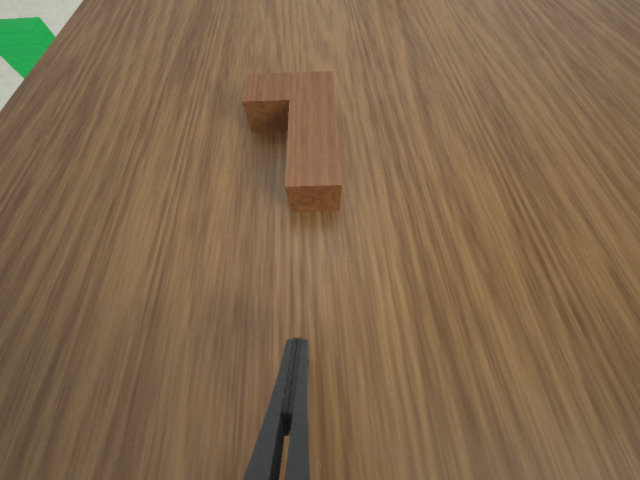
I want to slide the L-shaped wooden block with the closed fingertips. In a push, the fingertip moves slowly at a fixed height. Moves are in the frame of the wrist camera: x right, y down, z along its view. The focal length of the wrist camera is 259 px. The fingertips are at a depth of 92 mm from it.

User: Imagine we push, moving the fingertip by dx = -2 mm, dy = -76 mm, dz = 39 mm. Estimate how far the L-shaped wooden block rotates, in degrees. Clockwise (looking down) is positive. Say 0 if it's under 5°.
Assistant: 0

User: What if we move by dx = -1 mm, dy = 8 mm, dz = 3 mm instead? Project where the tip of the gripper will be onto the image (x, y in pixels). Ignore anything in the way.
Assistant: (297, 366)

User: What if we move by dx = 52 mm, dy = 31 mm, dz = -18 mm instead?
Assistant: (474, 479)
